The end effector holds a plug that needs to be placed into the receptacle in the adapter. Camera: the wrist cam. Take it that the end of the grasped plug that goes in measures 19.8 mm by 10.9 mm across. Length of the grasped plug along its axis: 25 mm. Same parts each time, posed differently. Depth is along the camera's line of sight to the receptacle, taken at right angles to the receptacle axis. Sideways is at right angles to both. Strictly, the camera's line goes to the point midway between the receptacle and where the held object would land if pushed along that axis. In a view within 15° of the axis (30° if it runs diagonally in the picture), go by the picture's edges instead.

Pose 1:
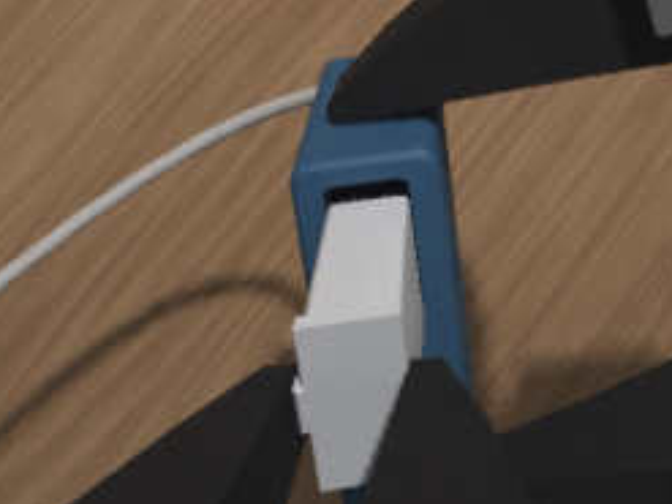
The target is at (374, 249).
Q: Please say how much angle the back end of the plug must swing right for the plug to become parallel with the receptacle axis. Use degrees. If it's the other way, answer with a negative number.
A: +1
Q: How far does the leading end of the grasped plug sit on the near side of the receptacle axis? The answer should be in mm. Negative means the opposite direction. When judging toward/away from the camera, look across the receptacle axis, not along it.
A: -1.9
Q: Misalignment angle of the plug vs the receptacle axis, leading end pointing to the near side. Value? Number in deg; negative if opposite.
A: 0
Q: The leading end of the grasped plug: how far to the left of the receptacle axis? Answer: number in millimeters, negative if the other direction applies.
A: -0.5
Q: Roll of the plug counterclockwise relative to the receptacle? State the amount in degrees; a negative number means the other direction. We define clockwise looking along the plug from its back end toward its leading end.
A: 0
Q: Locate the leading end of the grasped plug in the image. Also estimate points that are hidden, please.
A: (376, 262)
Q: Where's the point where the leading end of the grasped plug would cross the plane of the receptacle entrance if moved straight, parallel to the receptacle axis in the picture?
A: (376, 261)

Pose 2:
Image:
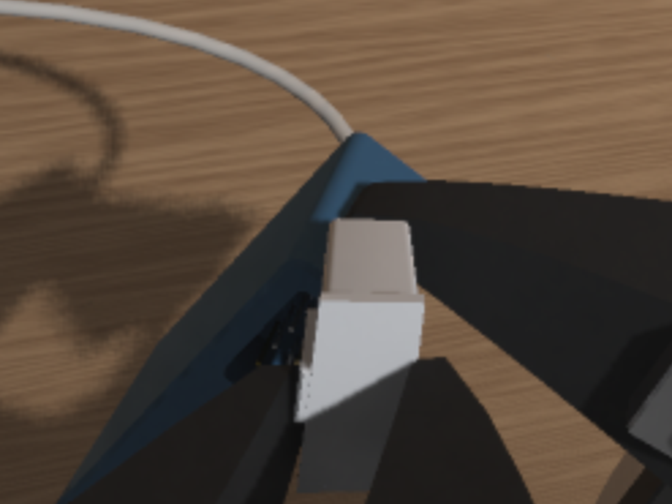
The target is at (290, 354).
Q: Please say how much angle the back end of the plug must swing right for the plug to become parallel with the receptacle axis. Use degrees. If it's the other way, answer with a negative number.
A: -8
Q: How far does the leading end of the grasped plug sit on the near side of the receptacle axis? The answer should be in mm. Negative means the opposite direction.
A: +17.9
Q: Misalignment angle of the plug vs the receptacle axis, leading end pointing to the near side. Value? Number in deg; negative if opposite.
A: -17
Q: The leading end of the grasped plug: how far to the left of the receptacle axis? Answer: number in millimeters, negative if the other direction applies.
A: -6.0
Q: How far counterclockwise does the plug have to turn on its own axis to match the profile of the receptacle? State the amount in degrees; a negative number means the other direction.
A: -33
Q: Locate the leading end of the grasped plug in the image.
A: (361, 289)
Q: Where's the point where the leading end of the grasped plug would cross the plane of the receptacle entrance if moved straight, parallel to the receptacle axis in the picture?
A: (367, 272)

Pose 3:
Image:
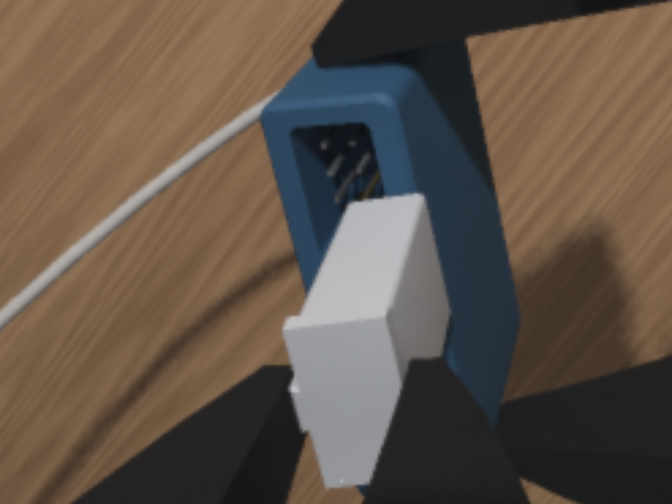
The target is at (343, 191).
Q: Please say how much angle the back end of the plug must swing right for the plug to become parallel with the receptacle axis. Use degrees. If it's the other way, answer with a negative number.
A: -5
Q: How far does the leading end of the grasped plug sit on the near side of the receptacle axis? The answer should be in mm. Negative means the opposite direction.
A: -4.9
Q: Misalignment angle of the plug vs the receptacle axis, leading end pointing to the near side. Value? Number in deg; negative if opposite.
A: -4
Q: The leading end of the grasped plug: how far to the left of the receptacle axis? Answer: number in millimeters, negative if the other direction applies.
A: -11.2
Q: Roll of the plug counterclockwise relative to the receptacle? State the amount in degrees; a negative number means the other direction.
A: 0
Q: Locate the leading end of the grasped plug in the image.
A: (399, 259)
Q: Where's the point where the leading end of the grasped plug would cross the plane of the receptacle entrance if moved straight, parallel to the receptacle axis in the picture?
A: (401, 256)

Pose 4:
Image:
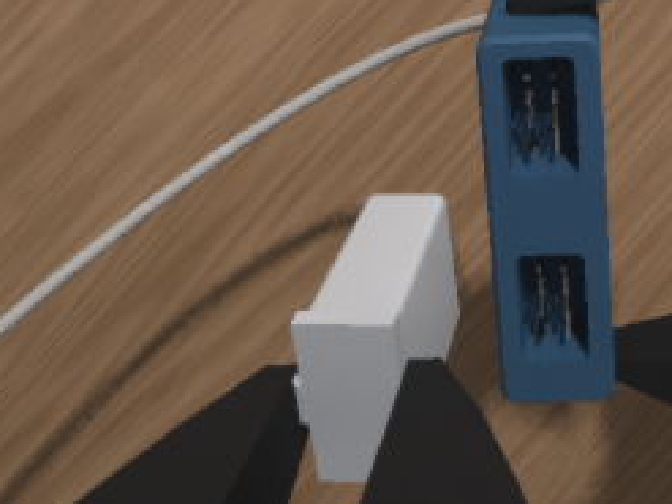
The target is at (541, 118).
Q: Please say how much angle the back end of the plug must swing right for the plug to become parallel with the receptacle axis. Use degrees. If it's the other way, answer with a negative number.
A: +4
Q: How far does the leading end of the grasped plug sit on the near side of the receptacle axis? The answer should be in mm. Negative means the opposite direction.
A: -13.0
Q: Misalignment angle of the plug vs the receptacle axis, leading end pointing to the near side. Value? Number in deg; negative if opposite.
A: +5
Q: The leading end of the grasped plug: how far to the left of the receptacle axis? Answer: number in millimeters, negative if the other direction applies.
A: +14.1
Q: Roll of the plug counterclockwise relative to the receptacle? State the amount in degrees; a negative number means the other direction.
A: +1
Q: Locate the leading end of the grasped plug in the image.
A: (414, 256)
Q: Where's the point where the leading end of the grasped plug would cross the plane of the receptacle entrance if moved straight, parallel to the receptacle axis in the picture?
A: (440, 172)

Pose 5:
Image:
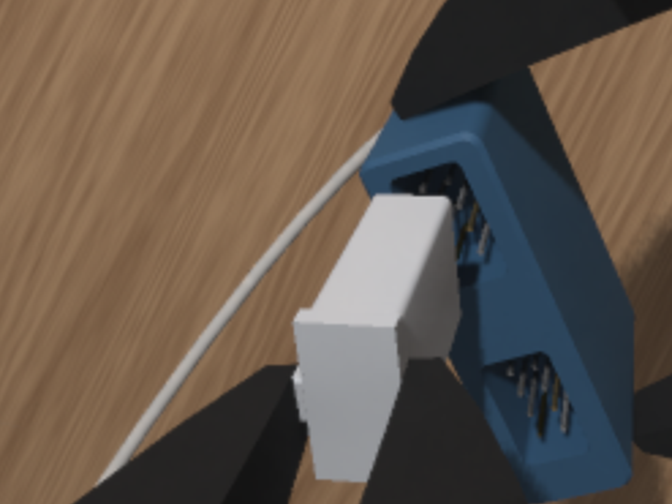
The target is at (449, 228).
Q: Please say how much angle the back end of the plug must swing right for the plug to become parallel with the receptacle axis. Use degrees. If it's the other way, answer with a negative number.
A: +2
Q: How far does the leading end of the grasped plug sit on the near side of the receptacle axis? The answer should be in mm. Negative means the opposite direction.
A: +1.0
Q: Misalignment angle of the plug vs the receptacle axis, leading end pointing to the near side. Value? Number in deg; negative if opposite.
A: 0
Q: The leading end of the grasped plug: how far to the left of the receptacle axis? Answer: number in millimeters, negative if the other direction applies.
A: +2.8
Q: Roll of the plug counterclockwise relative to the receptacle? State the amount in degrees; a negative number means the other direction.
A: -19
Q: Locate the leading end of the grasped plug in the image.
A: (418, 257)
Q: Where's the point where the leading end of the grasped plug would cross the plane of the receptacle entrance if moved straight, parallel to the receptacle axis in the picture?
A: (433, 216)

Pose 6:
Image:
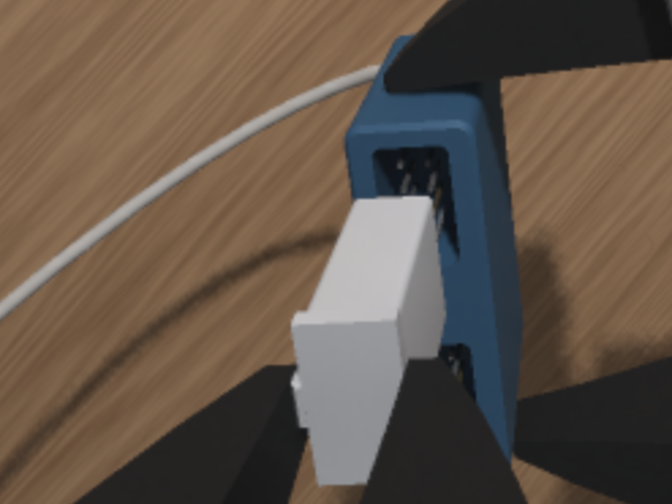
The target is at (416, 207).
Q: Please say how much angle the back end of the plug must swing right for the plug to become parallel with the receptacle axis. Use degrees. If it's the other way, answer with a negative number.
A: 0
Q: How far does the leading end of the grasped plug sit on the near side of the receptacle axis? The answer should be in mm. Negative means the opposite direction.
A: 0.0
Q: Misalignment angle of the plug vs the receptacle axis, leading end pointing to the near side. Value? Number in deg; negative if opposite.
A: 0
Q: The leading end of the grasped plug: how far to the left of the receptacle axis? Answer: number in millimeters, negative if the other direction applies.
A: 0.0
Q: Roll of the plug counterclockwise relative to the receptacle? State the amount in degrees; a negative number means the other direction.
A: 0
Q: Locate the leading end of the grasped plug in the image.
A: (400, 259)
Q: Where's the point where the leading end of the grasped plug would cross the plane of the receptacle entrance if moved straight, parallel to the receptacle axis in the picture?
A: (416, 207)
